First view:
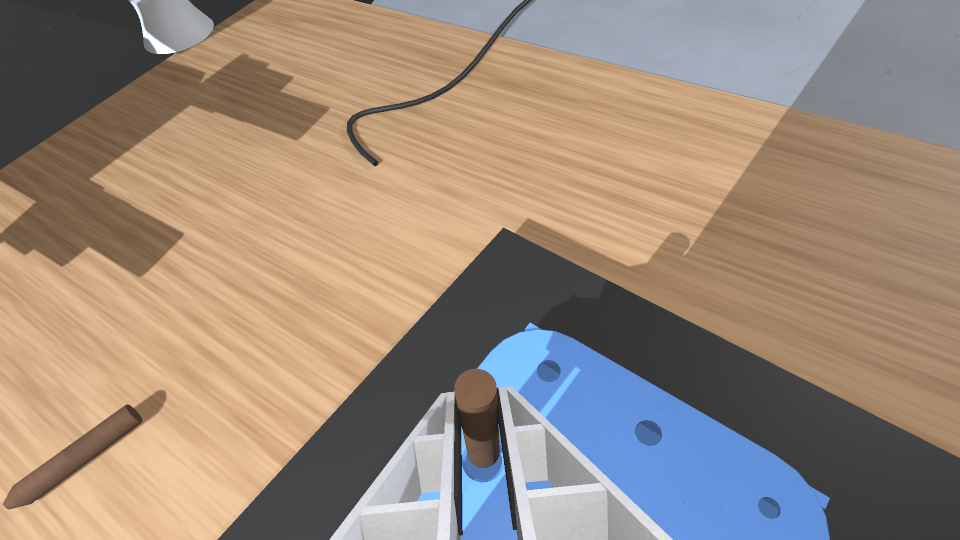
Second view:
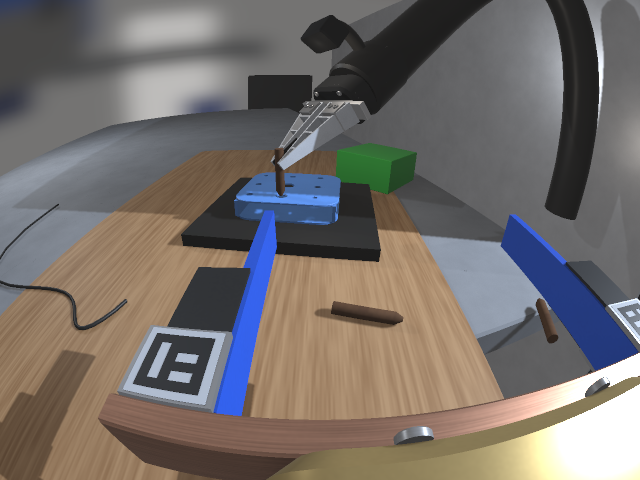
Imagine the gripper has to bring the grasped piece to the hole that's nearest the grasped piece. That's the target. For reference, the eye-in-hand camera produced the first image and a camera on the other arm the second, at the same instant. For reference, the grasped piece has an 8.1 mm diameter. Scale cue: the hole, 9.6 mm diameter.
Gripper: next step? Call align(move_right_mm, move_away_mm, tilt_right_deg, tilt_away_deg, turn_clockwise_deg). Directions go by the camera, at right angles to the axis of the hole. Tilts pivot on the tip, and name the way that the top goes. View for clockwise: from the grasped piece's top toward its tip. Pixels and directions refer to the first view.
align(-0.4, -0.4, -3, 1, 0)
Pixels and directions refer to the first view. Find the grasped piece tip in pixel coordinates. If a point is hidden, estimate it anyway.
[484, 457]
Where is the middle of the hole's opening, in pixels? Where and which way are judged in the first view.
[483, 459]
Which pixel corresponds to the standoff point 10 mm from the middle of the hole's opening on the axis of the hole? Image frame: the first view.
[479, 447]
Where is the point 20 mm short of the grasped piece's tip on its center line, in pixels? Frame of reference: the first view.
[480, 430]
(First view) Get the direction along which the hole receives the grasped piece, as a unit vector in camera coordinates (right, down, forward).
[0.11, 0.58, 0.81]
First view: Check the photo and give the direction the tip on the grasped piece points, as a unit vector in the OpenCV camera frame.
[0.05, 0.59, 0.81]
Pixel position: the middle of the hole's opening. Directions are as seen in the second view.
[281, 195]
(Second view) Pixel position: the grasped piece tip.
[280, 195]
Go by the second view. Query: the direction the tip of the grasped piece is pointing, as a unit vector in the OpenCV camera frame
[0.00, 0.90, 0.43]
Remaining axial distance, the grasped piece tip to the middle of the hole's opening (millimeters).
0.2 mm
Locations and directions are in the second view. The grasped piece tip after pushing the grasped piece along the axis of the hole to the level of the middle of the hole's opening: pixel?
[280, 195]
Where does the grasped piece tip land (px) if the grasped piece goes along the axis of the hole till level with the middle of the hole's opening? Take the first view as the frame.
[484, 457]
